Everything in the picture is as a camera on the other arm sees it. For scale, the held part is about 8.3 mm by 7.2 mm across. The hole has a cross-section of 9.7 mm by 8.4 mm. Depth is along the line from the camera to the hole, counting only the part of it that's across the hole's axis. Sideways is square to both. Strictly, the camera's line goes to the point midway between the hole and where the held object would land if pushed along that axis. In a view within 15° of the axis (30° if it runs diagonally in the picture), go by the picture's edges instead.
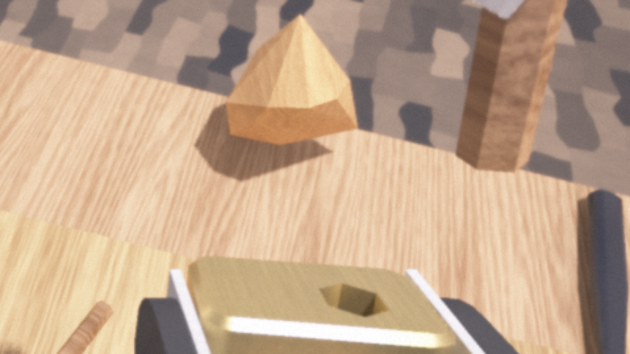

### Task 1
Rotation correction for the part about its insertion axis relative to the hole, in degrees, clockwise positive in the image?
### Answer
+13

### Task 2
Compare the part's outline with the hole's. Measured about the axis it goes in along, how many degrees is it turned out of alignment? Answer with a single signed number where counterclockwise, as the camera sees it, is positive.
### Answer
+13 degrees

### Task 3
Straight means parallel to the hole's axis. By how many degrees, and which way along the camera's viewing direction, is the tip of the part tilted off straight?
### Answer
12° away from the camera

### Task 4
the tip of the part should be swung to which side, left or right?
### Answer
left

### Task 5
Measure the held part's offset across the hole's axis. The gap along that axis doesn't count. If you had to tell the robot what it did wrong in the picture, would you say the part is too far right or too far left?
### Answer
I'd say it's too far right.
